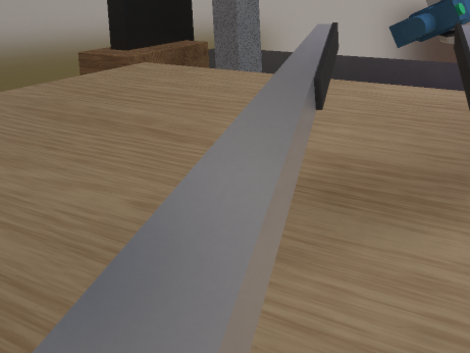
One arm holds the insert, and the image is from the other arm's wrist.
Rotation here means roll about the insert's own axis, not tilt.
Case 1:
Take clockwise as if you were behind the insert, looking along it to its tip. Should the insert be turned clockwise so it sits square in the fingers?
No
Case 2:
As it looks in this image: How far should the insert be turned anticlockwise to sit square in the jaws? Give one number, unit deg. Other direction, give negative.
-23
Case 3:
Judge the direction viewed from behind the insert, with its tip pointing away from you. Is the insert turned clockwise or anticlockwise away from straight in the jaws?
Clockwise
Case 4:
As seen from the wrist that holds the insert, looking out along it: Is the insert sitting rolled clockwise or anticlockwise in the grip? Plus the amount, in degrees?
Clockwise, 23 degrees
